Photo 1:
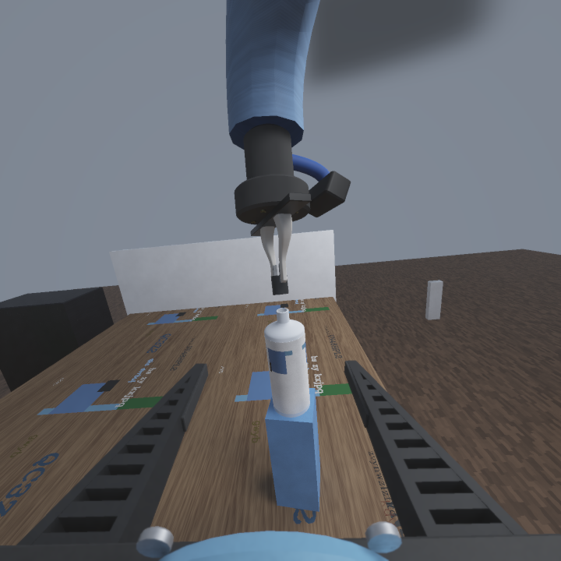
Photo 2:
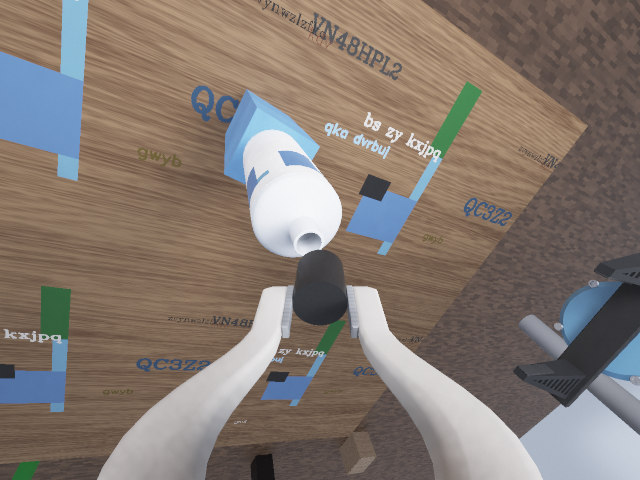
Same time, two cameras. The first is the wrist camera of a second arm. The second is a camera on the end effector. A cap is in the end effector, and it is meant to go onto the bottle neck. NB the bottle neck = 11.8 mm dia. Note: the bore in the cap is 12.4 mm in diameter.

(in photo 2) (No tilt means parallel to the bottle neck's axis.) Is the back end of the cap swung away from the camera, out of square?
No
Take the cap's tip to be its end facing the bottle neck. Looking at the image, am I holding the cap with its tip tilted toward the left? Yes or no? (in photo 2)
No
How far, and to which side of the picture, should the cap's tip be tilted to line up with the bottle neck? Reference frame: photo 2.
12.7° to the left
